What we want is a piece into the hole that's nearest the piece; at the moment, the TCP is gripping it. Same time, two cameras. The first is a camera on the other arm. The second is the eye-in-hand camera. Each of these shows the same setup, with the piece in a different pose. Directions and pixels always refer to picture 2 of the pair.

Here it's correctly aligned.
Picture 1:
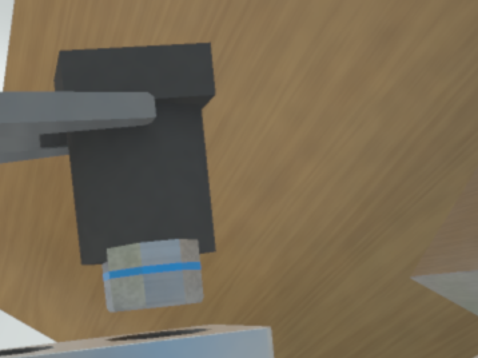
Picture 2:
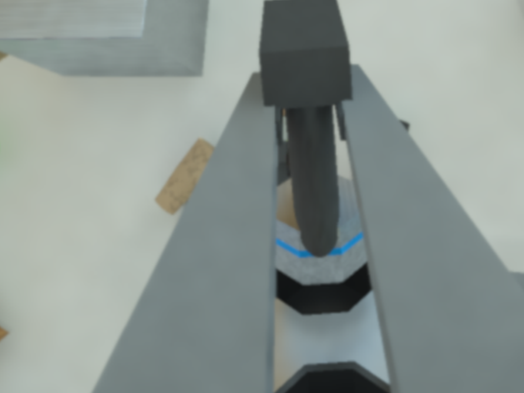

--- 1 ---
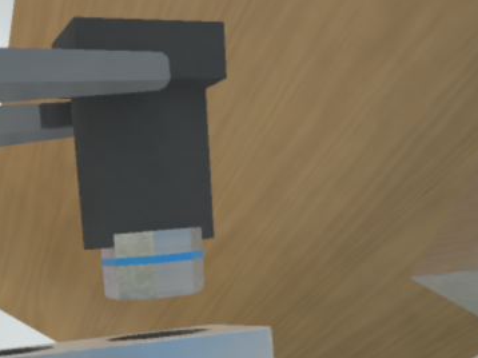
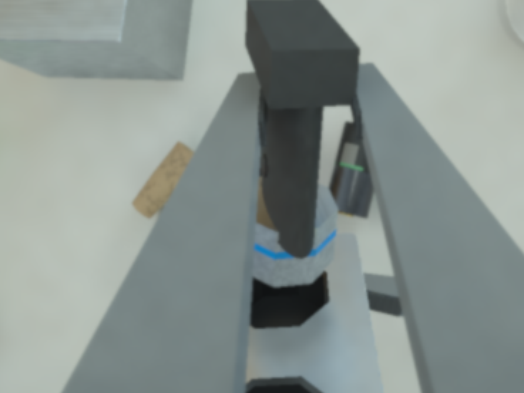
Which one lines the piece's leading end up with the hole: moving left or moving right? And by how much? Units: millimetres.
Left, 2.2 mm
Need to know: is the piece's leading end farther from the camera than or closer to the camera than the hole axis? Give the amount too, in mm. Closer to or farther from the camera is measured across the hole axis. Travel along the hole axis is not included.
Closer, 0.3 mm
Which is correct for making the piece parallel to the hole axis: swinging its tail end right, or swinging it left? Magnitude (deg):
Left, 6°
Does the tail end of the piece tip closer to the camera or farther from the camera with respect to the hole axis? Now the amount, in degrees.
0°

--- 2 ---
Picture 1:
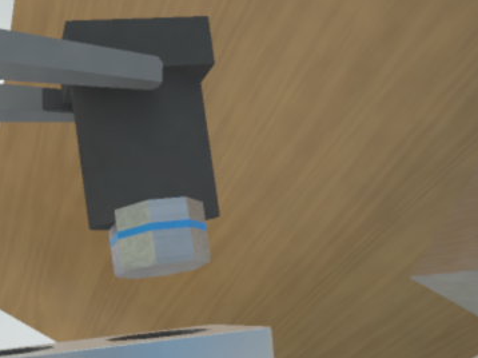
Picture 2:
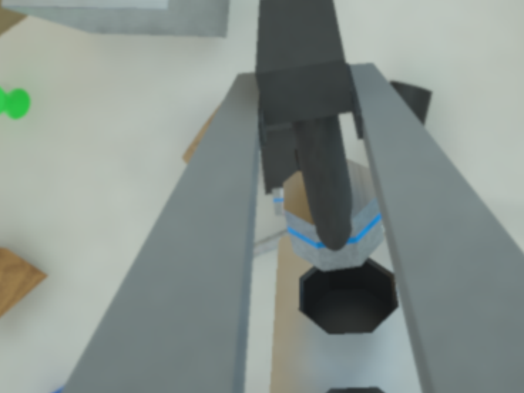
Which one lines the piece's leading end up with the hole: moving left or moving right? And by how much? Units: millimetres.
Right, 1.5 mm
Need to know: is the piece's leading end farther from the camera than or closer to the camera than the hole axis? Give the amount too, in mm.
Farther, 3.4 mm
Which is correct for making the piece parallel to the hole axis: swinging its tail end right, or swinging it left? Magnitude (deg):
Right, 5°
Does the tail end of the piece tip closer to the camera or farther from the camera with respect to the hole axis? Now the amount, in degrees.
Closer, 1°

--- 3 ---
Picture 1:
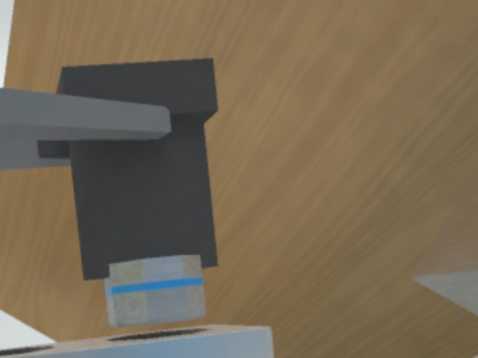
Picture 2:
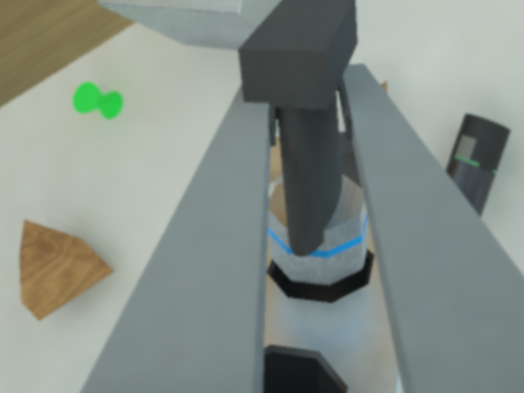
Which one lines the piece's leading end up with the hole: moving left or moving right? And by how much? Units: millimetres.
0.0 mm
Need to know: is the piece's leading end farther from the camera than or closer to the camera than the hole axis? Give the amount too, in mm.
Farther, 0.2 mm
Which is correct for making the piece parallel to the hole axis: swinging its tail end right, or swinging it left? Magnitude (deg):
0°
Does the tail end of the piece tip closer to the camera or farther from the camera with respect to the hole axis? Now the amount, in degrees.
0°

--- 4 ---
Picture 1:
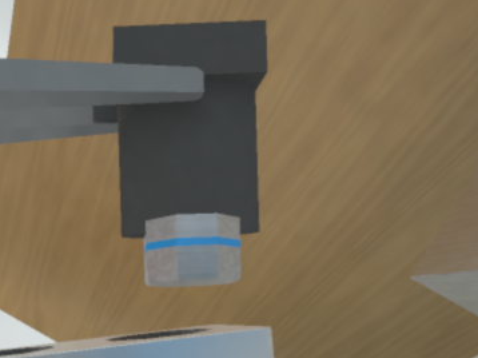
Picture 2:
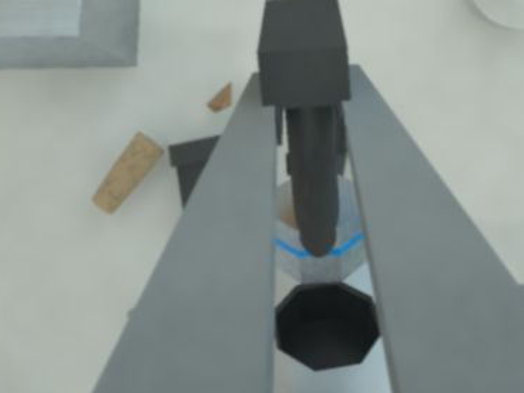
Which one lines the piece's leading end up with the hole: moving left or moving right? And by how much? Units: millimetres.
Right, 0.9 mm
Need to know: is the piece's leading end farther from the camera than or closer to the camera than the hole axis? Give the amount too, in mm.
Farther, 10.1 mm
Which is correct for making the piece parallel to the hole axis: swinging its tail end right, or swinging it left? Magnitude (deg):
Right, 2°
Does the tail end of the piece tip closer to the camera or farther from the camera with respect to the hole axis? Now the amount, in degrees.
Farther, 4°

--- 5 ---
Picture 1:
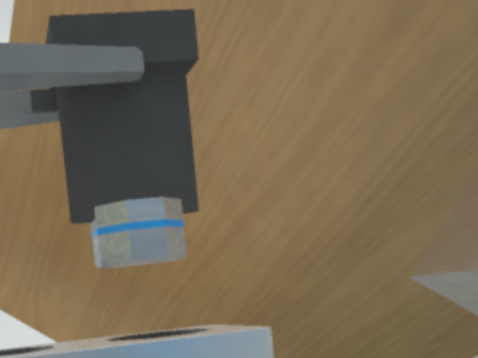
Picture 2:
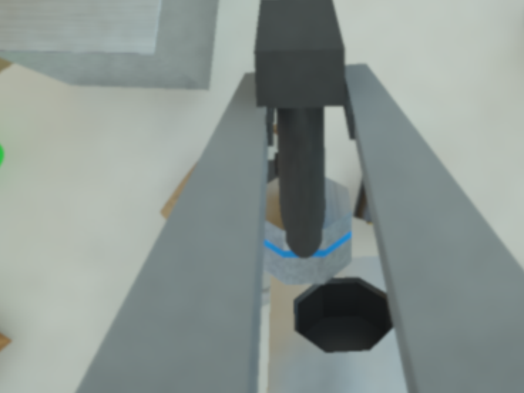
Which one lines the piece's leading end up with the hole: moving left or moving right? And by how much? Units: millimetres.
Right, 9.4 mm
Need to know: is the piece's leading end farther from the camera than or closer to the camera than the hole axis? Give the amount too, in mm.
Closer, 0.6 mm
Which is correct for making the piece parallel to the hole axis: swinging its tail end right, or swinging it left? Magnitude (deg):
Left, 2°
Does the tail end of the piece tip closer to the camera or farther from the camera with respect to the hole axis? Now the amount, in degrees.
0°
